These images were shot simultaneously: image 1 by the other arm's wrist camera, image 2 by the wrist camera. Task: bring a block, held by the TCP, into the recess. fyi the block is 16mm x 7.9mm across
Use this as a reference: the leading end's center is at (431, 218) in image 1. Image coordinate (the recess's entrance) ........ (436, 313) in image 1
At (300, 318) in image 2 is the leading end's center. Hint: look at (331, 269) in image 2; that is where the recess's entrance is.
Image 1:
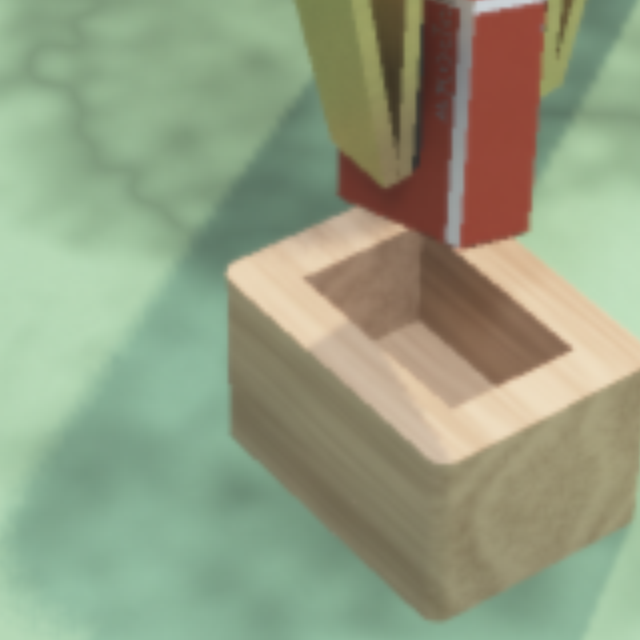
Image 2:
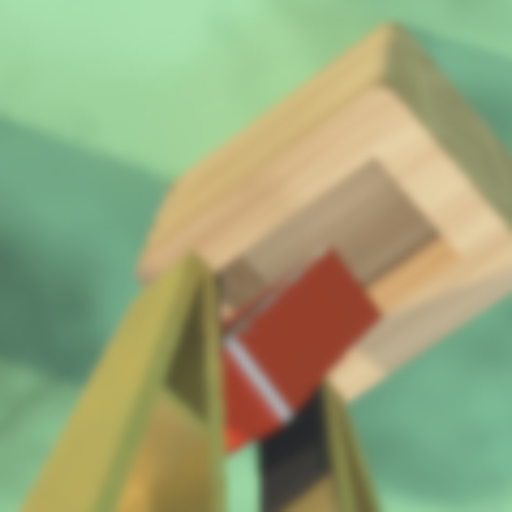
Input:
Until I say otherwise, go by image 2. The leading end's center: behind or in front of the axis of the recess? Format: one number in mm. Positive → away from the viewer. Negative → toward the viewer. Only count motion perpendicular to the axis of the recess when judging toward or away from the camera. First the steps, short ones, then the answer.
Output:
Image 2: leading end at (300, 318), recess at (331, 269)
Image 1: leading end at (431, 218), recess at (436, 313)
Let g be the gap along the axis, d the offset away from image 2's camera, and s the offset to the right in image 2
s ≈ -2.0 mm
In image 2 it looks 4.9 mm out along the axis: 0.45 g + 0.89 d + 0.01 s = 4.9
In image 1 it looks 8.0 mm out along the axis: 0.77 g + 0.12 d - 0.63 s = 8.0
Solving: g = 8.6 mm, d = 1.2 mm
Final answer: 1.2
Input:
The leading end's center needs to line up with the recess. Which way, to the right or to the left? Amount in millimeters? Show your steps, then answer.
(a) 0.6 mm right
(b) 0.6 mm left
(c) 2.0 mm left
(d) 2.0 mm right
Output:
Leading end at (300, 318), recess at (331, 269)
Gap along the axis ≈ 8.6 mm
Pushed straight in, it lands at (309, 276)
Its miss has a component of 20.8 px to the left
Scale that way ≈ 10.4 px/mm
Offset = 20.8 / 10.4 = 2.0 mm
Final answer: d
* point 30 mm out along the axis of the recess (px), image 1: (449, 23)
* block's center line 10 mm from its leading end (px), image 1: (438, 104)
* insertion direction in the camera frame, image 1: [-0.01, 0.68, 0.73]
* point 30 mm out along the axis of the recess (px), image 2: (300, 433)
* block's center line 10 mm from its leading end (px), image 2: (252, 365)
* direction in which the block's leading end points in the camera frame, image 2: [0.46, -0.31, 0.83]
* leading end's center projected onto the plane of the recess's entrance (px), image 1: (428, 296)
